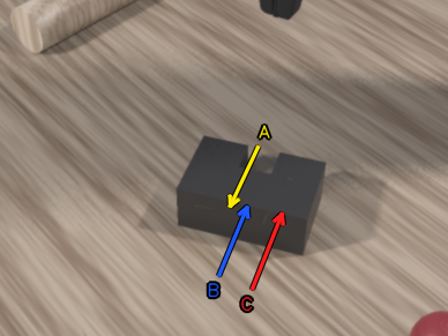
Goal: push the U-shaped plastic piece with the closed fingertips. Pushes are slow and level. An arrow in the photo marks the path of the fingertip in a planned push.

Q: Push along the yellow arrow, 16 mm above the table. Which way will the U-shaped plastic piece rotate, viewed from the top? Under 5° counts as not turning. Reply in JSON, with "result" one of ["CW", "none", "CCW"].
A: {"result": "CCW"}
